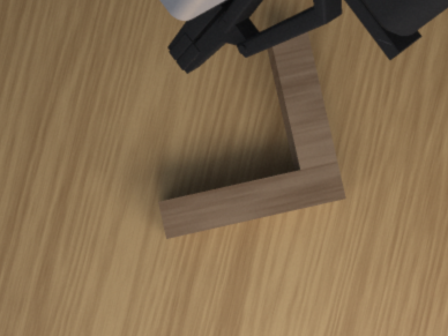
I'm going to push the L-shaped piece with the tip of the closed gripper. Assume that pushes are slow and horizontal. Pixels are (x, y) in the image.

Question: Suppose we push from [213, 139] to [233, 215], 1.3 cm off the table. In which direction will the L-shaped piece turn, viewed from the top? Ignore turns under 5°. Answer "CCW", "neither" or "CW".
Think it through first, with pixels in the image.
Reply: In the image, it goes mostly down.
The center of mass is at [271, 159].
The push's line passes left of the center of mass.
Pushing down, left of the center of mass, turns it counterclockwise.
Answer: CCW
